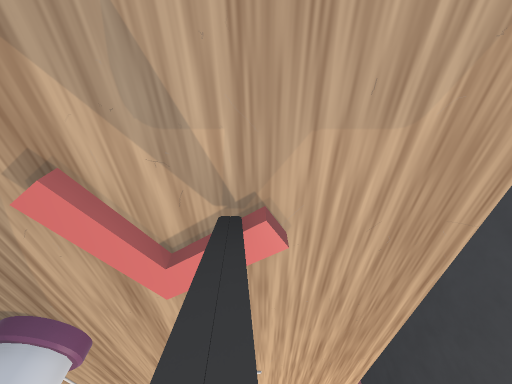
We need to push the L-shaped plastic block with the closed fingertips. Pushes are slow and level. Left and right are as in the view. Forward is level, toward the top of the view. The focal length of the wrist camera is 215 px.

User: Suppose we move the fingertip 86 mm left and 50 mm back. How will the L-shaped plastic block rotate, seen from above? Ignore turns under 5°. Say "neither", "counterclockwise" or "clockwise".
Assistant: neither

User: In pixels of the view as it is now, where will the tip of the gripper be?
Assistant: [118, 270]

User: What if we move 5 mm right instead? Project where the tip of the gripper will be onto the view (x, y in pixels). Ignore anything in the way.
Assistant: [238, 218]
